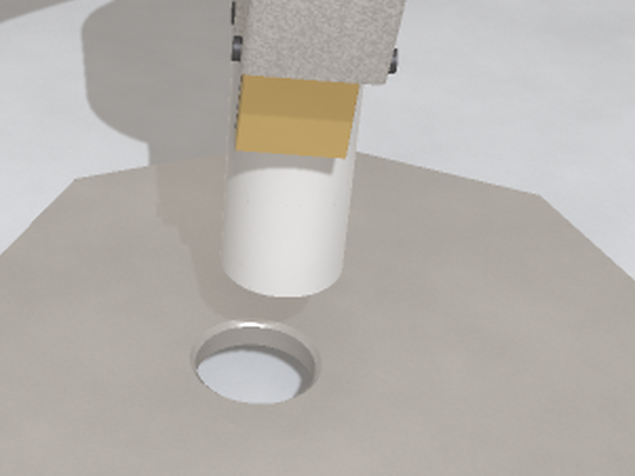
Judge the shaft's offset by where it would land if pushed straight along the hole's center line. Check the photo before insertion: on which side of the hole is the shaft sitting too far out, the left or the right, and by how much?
The right, 4.1 mm

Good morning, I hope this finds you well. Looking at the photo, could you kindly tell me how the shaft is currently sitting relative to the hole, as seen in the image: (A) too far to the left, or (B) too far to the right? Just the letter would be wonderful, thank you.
B
